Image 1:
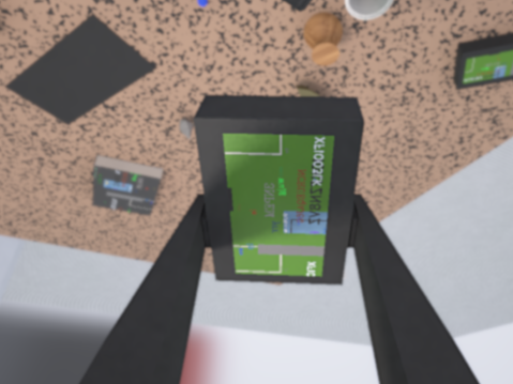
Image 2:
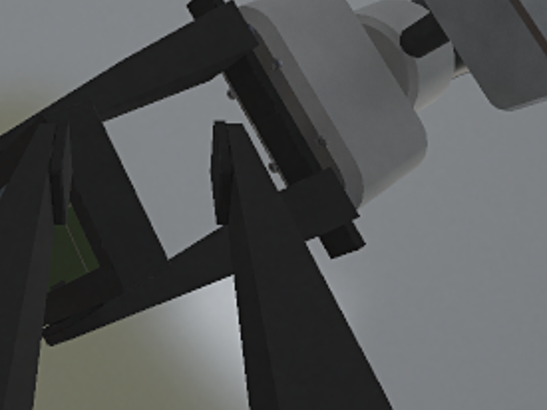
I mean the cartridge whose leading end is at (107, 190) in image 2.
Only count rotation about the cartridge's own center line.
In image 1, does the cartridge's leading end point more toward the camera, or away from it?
Toward
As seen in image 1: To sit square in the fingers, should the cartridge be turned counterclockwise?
Yes
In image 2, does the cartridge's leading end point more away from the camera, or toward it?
Toward
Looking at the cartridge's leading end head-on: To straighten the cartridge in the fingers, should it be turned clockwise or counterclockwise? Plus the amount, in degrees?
Counterclockwise, 2 deg
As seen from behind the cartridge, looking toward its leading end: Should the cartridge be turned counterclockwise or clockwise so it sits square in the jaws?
Clockwise
